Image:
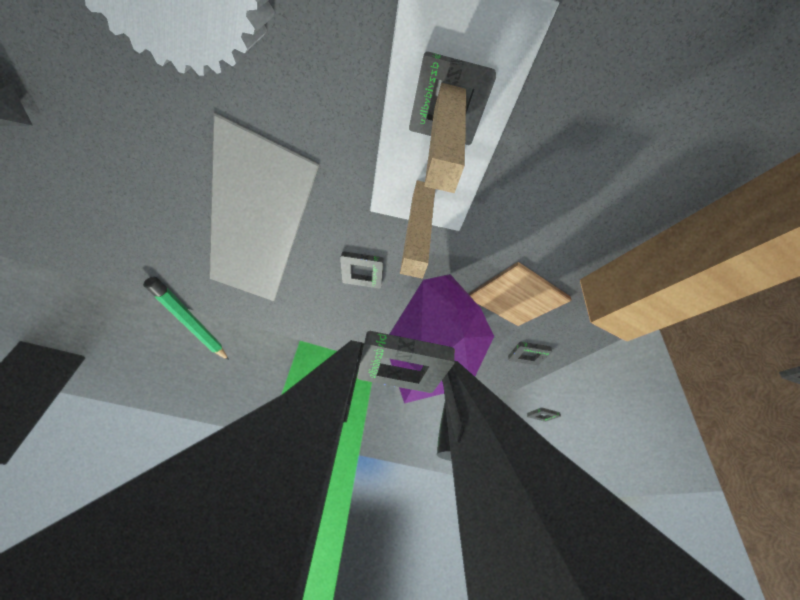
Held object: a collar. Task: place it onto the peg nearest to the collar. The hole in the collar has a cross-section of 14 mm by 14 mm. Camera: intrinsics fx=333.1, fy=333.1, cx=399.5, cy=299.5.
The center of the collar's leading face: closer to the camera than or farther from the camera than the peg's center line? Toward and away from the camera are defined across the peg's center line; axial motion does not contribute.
Closer
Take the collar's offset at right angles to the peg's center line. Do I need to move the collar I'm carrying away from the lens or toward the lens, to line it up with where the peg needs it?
I need to move it away from the lens.
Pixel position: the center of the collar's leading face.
(403, 357)
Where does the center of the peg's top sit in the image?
(413, 268)
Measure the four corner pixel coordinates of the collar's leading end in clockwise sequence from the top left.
(367, 329), (456, 347), (432, 380), (359, 366)
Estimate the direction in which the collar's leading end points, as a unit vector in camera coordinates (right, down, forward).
[0.12, -0.80, 0.59]
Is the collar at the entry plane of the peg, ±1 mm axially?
No
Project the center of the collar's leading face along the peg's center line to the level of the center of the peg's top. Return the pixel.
(415, 265)
